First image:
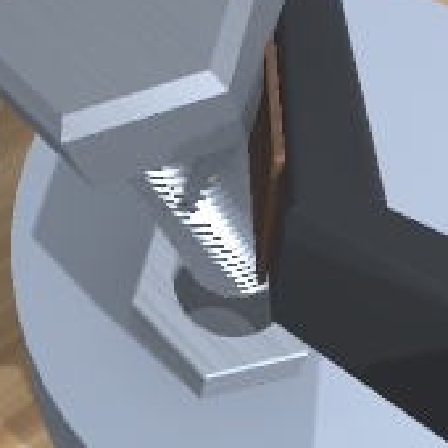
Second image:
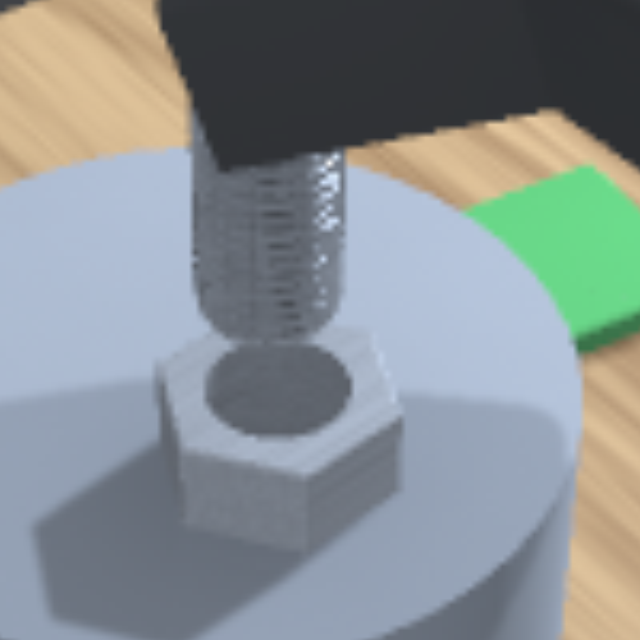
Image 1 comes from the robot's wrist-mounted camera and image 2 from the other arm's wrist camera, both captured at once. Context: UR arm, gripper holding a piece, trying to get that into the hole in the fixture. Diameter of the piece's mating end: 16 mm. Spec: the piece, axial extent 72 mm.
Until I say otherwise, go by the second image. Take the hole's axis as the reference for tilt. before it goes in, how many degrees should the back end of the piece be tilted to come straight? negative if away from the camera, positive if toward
-14°
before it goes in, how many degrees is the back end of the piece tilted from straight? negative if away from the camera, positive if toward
+14°
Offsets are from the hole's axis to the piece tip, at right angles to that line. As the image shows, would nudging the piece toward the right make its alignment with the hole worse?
No
